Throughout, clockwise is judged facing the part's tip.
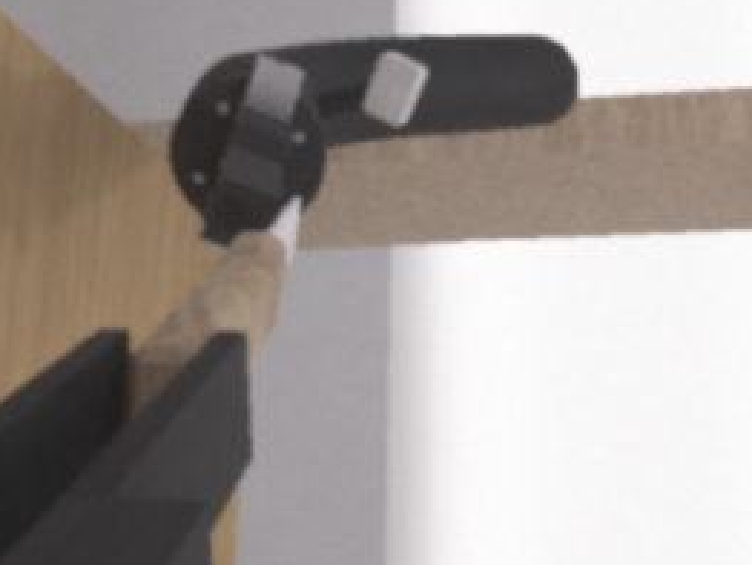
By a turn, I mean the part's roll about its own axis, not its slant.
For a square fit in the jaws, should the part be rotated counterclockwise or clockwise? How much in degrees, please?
10 degrees clockwise
